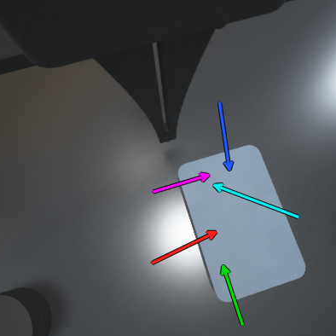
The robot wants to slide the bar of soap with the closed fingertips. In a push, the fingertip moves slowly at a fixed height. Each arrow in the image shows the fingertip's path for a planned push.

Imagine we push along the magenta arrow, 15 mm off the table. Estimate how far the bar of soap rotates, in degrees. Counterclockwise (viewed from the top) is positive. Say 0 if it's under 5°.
-22

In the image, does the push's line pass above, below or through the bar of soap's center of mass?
Above it

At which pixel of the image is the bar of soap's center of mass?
[234, 219]

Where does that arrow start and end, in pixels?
From [153, 191] to [208, 175]
